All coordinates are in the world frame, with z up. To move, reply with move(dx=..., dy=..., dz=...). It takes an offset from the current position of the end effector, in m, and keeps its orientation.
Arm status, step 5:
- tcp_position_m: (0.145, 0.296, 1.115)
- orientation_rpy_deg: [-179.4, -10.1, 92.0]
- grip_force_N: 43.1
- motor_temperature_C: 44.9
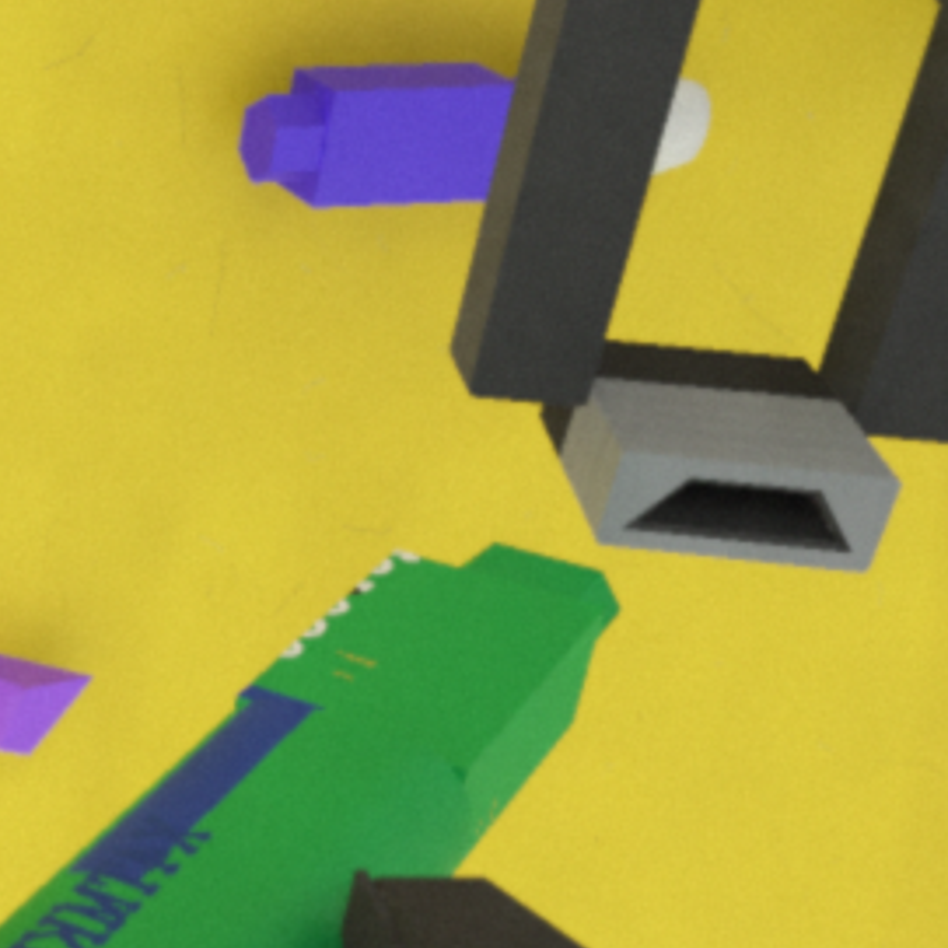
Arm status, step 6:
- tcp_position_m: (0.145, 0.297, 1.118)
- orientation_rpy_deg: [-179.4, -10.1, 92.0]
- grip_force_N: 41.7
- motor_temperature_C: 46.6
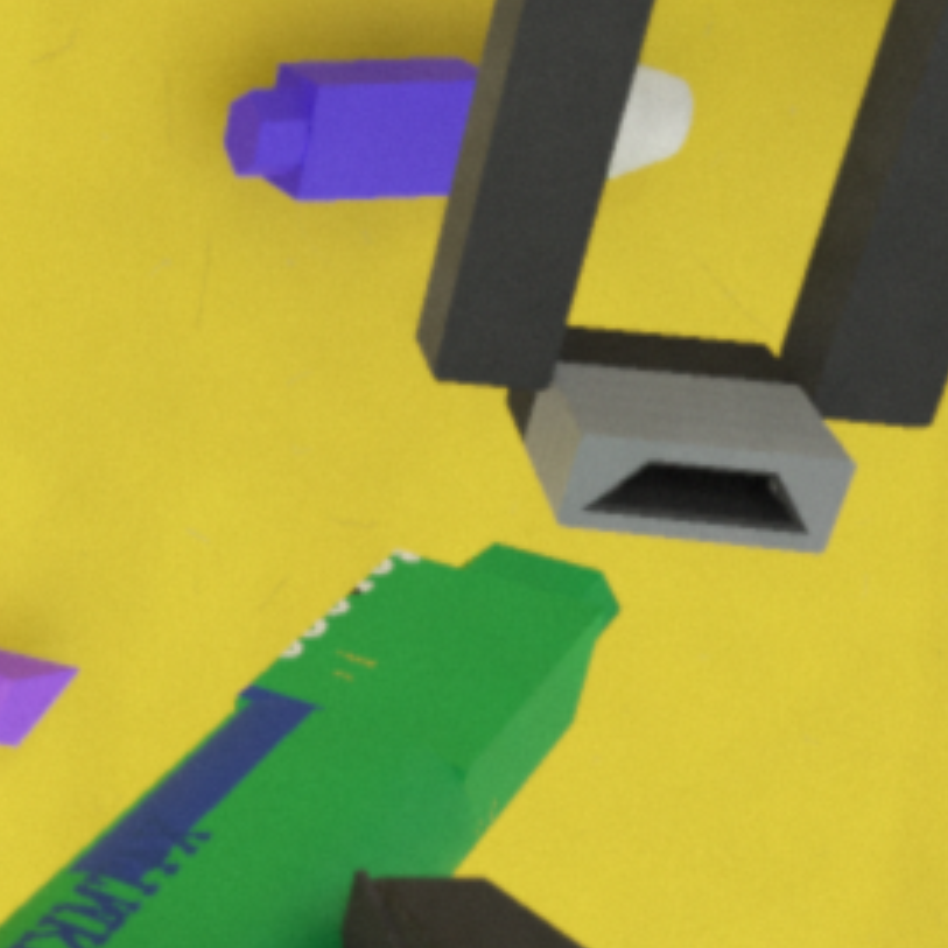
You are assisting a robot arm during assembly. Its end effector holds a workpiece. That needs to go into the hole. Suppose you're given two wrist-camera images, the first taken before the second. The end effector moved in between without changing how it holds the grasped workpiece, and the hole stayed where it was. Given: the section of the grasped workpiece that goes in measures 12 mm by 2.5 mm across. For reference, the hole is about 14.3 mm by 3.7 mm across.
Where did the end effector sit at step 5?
(0.145, 0.296, 1.115)
